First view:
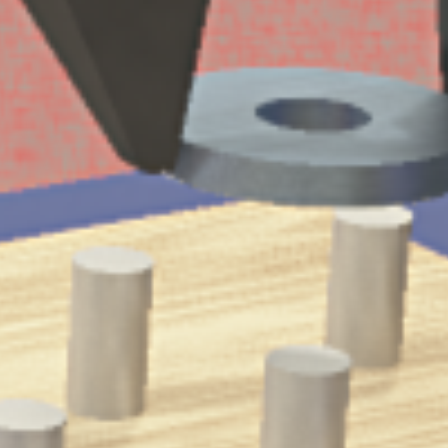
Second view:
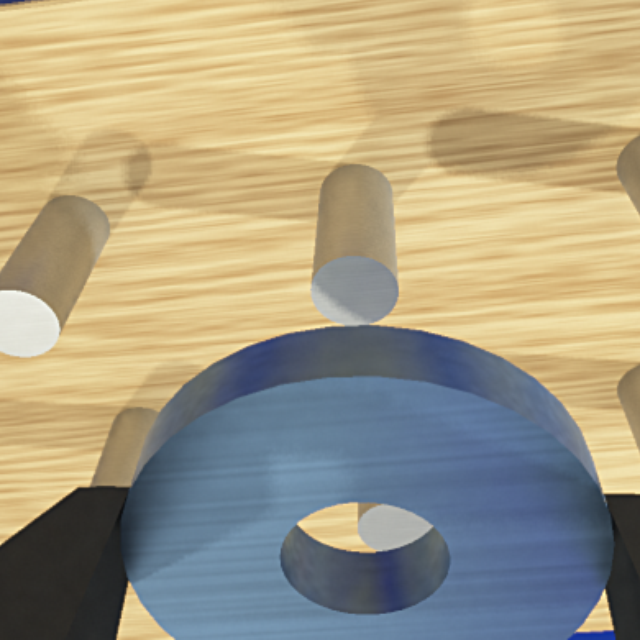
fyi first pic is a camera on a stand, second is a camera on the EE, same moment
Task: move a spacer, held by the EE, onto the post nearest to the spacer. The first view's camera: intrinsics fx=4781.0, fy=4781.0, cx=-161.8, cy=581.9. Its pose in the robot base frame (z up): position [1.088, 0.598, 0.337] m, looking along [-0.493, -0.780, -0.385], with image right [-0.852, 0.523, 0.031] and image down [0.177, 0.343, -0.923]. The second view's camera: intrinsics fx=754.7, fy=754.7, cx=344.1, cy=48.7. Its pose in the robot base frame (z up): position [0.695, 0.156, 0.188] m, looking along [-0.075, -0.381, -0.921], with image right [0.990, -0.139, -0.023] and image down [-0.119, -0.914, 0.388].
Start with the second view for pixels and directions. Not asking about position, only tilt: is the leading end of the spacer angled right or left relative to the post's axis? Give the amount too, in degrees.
0 degrees
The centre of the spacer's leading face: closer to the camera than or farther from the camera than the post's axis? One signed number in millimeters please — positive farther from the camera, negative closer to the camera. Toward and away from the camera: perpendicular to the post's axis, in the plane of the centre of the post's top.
1.3
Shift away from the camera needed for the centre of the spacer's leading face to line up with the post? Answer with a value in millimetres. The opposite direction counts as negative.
-1.3
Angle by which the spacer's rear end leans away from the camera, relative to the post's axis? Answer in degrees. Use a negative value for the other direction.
0
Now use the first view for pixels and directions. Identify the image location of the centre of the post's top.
(308, 359)
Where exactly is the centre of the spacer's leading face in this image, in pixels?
(309, 157)
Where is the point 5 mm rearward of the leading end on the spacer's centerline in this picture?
(312, 123)
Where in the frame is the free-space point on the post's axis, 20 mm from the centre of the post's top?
(318, 227)
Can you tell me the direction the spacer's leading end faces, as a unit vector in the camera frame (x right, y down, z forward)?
[-0.03, 0.92, 0.38]
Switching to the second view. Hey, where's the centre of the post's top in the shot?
(354, 291)
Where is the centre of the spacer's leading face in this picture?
(364, 499)
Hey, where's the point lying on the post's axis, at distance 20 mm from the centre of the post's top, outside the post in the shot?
(352, 409)
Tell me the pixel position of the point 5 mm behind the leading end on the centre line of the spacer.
(364, 547)
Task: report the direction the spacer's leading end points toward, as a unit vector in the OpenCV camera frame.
[0.02, -0.39, 0.92]
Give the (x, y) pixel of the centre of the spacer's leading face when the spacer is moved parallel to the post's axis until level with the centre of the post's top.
(364, 299)
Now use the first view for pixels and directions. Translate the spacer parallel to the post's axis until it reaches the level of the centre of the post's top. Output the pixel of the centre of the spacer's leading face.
(295, 357)
